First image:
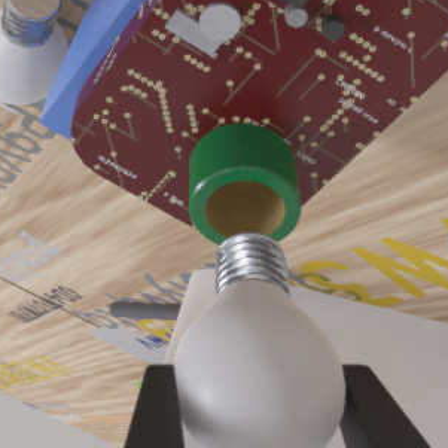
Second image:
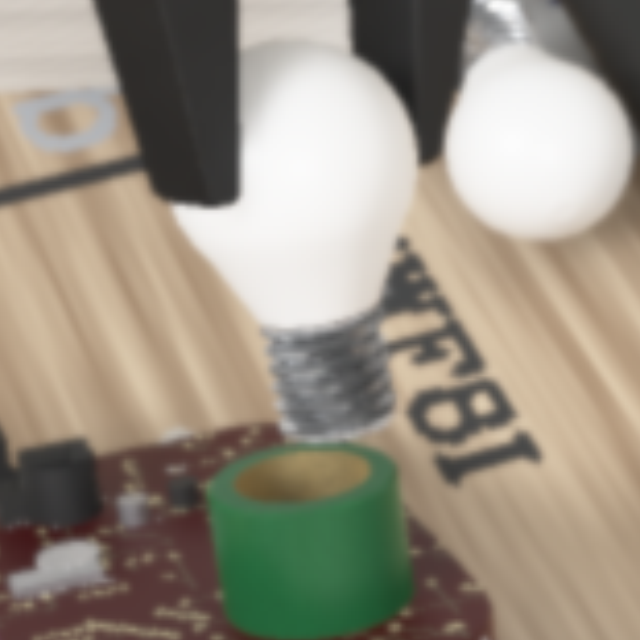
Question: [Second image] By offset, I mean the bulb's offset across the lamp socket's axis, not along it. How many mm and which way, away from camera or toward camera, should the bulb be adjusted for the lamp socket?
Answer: 2.7 mm away from the camera.

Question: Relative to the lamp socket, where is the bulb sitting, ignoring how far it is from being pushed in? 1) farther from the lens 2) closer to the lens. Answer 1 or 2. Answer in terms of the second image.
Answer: 2

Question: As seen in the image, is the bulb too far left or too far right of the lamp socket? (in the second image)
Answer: Too far right

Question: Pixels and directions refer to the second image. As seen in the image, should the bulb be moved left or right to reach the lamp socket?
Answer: Left

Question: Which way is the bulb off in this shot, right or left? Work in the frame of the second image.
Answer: It's off to the right.

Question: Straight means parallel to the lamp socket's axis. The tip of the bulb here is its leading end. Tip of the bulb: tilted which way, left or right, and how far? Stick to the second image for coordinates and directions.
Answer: 3° to the right

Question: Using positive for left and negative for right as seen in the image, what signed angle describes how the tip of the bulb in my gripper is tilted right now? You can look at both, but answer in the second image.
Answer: -3°

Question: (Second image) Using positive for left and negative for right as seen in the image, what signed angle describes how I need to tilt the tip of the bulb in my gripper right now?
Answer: 3°
